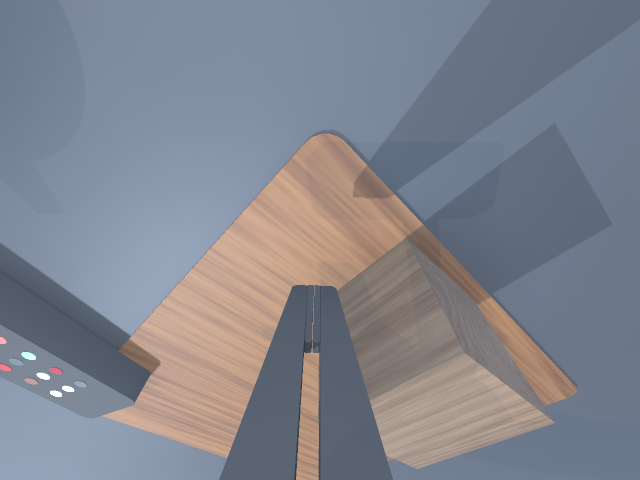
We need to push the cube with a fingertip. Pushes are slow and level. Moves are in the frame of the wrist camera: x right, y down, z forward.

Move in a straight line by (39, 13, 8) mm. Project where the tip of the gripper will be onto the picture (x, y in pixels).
(409, 318)

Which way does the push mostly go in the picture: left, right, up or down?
right

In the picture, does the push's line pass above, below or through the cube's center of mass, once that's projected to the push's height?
Above it

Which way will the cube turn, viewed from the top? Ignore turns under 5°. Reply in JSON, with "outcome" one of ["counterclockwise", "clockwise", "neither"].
{"outcome": "clockwise"}

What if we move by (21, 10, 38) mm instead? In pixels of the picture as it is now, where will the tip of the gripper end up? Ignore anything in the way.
(356, 294)

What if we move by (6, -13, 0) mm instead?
(330, 255)
